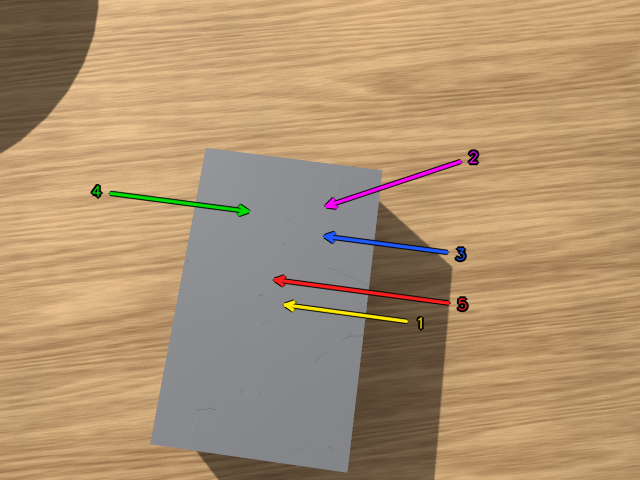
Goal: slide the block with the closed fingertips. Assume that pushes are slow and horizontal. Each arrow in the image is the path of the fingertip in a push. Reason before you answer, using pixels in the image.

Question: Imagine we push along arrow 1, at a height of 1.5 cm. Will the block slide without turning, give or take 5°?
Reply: Center of mass: (276, 303)
Path: (406, 321) to (285, 304)
The line of the push goes through the center of mass.
That leaves almost no lever to turn it.
Answer: Yes
